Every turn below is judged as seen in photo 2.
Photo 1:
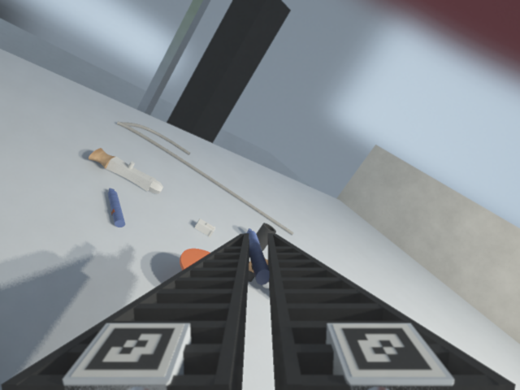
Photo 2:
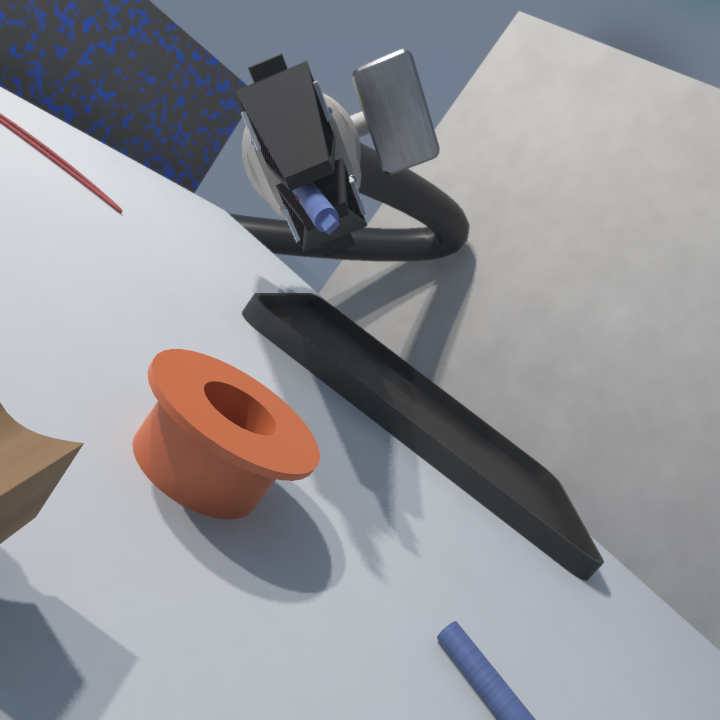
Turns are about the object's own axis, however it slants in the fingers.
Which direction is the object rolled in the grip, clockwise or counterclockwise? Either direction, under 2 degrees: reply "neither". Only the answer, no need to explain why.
Counterclockwise
